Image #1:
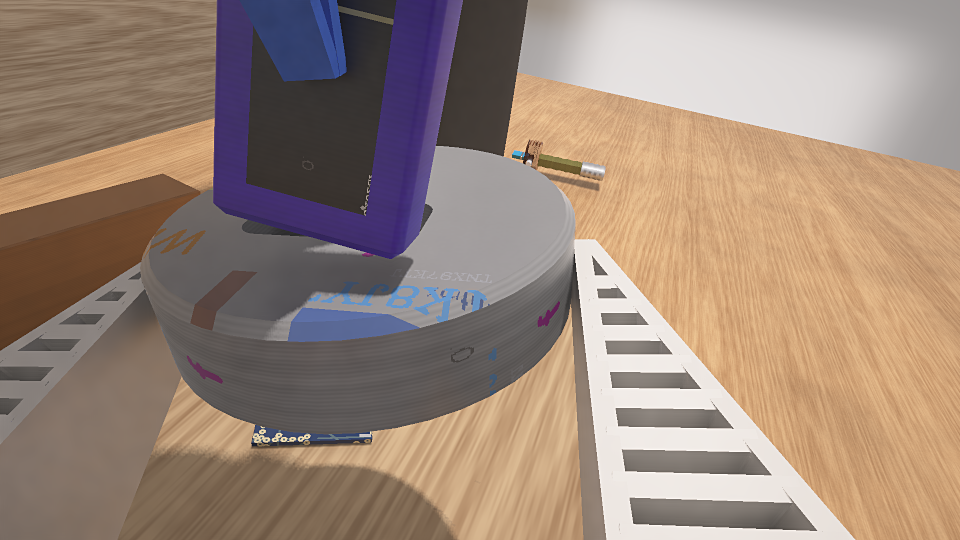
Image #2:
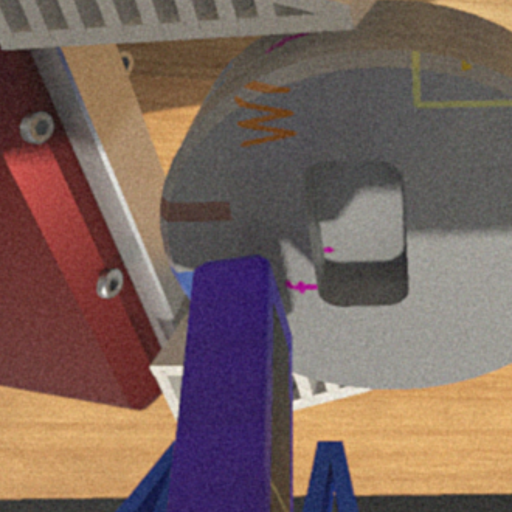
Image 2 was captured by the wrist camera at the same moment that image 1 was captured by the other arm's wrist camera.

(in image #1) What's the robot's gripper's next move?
Swing the grasped object's tail end 15.8° left, pivoting on its tip. Move the grasped object 3 mm right and 16 mm to the far side. Then guide it straight in.
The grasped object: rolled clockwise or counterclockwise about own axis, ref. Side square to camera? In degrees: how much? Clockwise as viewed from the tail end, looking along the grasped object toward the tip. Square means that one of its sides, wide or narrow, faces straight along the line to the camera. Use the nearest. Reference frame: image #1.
Clockwise, 22.6°
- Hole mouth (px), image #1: (339, 217)
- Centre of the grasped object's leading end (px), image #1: (319, 227)
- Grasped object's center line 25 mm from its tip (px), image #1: (342, 11)
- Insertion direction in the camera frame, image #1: [0.04, 0.86, 0.51]
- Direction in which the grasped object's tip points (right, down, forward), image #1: [-0.22, 0.89, 0.40]
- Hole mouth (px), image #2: (358, 238)
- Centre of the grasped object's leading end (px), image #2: (247, 298)
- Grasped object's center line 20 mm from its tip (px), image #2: (240, 457)
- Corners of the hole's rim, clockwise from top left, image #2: (299, 162), (402, 160), (409, 305), (320, 307)
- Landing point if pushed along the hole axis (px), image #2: (257, 265)
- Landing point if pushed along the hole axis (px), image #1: (327, 268)
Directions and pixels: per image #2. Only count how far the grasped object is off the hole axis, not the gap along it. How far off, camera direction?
8 mm too far from the camera.
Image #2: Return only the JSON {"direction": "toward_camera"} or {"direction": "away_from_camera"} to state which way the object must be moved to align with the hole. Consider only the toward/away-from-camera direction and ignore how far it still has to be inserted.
{"direction": "toward_camera"}
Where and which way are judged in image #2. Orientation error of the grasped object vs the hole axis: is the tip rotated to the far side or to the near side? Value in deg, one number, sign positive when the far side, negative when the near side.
-10.7
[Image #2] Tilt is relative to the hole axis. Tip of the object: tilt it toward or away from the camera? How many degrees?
Away, 10.7°
